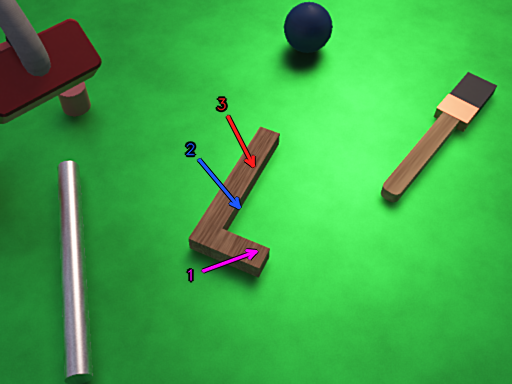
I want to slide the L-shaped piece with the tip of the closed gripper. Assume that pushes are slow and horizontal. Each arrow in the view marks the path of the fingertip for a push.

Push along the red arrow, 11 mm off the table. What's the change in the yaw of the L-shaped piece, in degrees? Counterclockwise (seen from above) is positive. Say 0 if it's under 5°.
-14
